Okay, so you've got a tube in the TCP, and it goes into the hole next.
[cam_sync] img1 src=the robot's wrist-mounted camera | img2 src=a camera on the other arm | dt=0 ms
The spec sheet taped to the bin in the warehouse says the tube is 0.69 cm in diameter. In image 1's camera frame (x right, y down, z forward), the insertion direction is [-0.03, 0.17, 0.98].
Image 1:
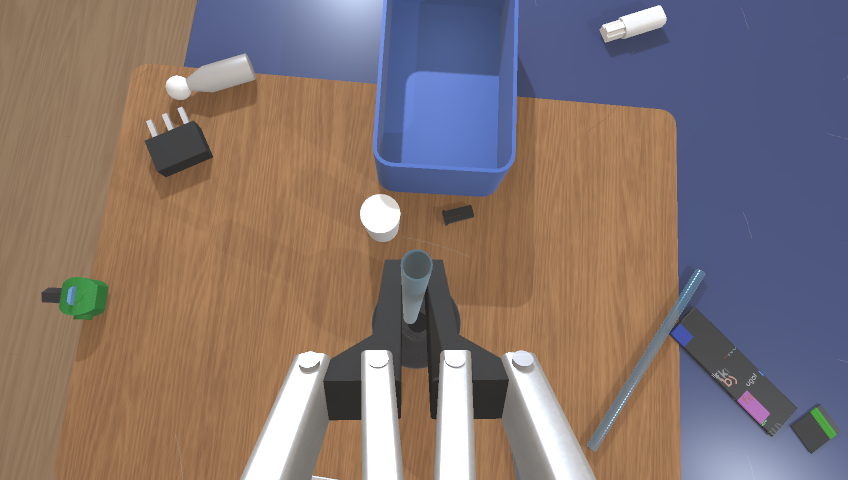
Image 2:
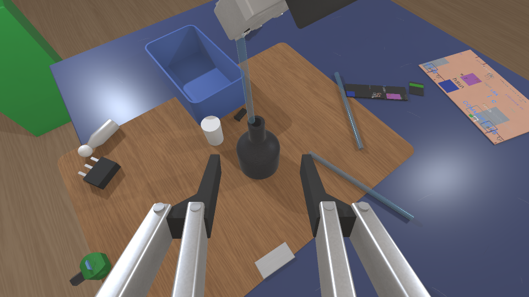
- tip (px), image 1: [410, 317]
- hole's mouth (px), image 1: [418, 320]
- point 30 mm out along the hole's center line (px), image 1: [420, 318]
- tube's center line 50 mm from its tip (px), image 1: [411, 308]
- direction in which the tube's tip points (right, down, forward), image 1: [-0.03, 0.21, 0.98]
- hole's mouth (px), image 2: [256, 122]
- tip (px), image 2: [251, 121]
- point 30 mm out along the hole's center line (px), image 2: [254, 104]
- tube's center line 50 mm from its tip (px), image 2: [246, 87]
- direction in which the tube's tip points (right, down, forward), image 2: [0.04, 0.53, 0.85]
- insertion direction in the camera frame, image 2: [0.02, 0.50, 0.86]
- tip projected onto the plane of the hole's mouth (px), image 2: [251, 123]
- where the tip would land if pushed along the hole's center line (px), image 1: [410, 317]
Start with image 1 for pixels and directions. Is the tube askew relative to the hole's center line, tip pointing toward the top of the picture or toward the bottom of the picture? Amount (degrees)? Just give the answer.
down, 2.2°
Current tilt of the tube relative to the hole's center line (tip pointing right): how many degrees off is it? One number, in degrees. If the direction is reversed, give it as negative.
0.1
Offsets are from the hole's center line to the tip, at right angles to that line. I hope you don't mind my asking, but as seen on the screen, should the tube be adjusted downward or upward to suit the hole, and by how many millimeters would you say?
Downward, 1.7 mm
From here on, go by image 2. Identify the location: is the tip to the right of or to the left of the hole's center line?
left
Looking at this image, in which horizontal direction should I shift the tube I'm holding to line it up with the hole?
To the right.
